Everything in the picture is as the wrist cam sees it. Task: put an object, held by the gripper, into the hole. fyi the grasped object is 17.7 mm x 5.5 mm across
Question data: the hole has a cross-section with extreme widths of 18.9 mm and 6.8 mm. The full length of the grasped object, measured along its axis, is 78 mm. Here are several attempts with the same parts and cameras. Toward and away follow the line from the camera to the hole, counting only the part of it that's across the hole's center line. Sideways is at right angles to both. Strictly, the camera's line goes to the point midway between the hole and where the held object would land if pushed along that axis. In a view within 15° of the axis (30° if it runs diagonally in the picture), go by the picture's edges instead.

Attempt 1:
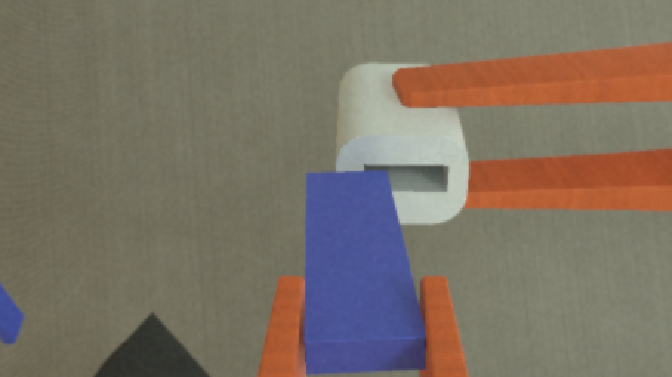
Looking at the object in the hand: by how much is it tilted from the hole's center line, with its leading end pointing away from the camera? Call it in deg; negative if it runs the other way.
8
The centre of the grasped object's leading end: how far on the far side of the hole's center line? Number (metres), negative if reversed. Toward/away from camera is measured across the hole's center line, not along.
-0.0006
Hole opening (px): (406, 178)
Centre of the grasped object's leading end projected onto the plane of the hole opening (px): (347, 177)
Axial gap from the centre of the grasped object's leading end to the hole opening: 0.0027 m

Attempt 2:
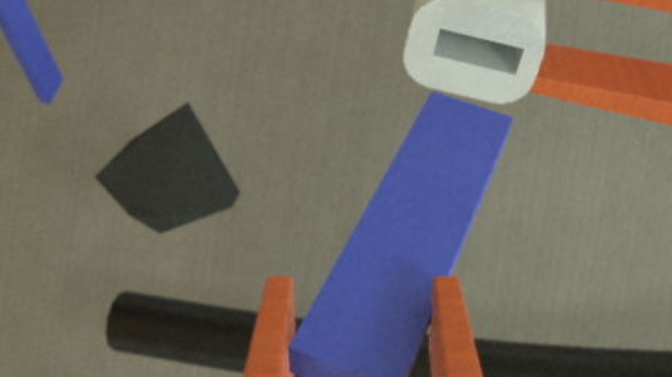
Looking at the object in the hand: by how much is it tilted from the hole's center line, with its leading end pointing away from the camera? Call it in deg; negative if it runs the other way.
1
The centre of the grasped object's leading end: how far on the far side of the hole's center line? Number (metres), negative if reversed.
0.0049
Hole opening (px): (478, 52)
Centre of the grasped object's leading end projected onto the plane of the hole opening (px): (474, 71)
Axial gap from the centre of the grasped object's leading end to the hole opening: 0.0176 m

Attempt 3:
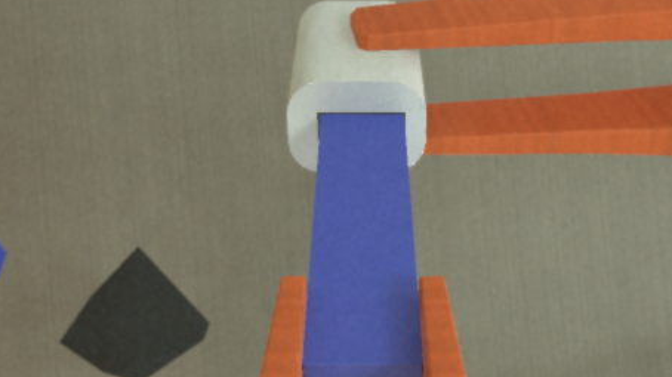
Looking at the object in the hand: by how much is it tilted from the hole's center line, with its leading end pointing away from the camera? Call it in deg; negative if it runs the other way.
0
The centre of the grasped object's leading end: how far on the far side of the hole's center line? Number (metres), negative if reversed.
-0.0003
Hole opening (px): (361, 126)
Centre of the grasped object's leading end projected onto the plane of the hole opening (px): (362, 125)
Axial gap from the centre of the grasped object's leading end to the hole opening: 0.0002 m

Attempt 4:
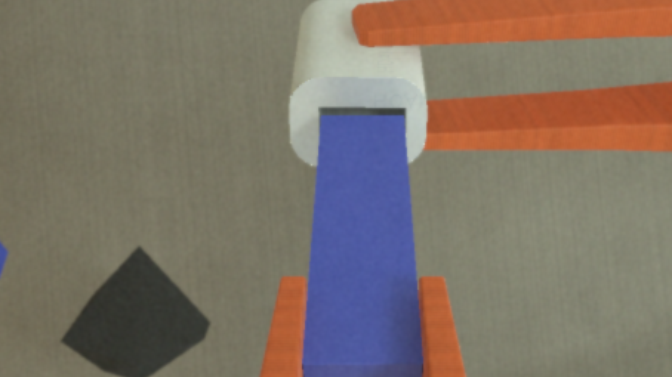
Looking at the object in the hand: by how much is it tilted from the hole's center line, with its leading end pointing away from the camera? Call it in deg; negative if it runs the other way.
0
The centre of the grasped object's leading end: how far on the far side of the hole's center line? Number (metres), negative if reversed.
0.0000
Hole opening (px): (362, 121)
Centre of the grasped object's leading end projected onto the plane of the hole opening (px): (362, 121)
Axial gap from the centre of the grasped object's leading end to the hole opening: 0.0021 m

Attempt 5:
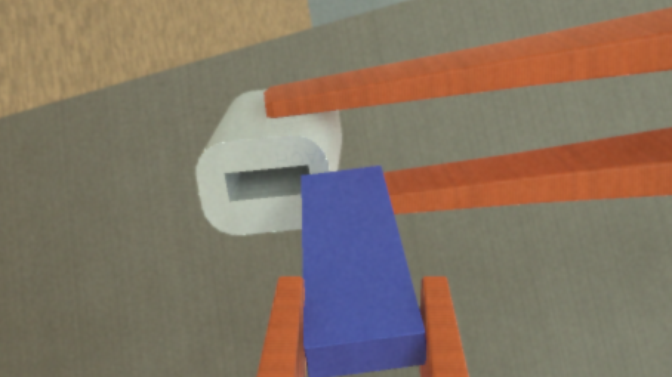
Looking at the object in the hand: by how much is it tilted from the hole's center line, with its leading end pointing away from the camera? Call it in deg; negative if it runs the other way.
2
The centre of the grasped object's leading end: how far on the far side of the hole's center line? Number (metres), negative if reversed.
-0.0048
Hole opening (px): (268, 183)
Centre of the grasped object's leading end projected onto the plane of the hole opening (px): (342, 180)
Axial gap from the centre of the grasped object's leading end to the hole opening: 0.0009 m

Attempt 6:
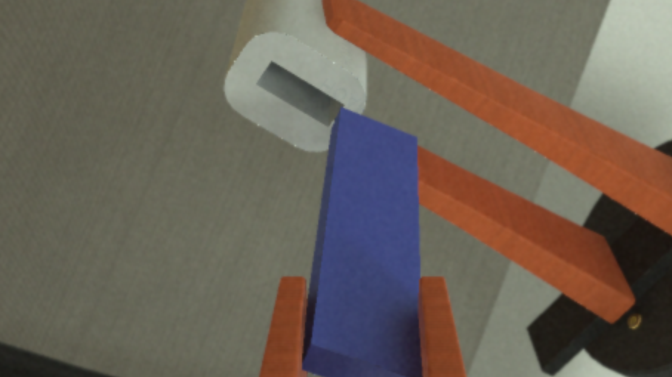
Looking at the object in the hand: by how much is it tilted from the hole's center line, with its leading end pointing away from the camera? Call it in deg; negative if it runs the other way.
1
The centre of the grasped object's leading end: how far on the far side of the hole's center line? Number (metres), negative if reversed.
0.0037
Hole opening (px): (300, 94)
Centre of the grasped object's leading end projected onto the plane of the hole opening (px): (373, 113)
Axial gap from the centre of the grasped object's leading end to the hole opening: 0.0087 m

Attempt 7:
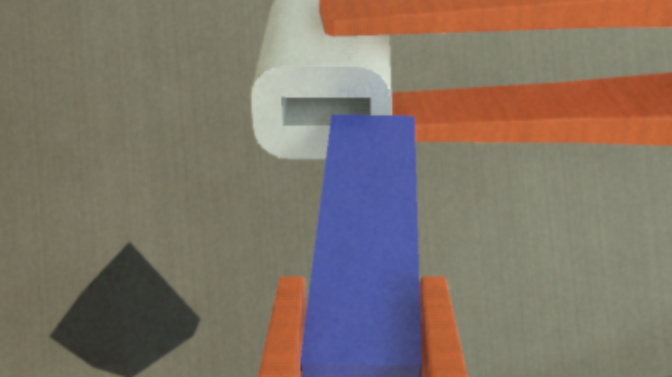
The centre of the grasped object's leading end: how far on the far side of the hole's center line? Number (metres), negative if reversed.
0.0026
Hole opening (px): (326, 111)
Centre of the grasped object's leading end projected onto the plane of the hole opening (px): (373, 124)
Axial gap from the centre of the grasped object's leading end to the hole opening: 0.0008 m

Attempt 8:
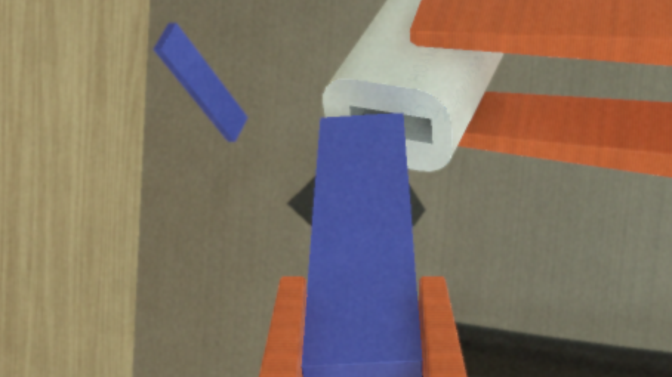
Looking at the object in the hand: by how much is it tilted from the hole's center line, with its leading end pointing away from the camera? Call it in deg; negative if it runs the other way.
19
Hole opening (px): (390, 124)
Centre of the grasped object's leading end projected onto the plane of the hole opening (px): (369, 114)
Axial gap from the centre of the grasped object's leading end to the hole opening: 0.0043 m
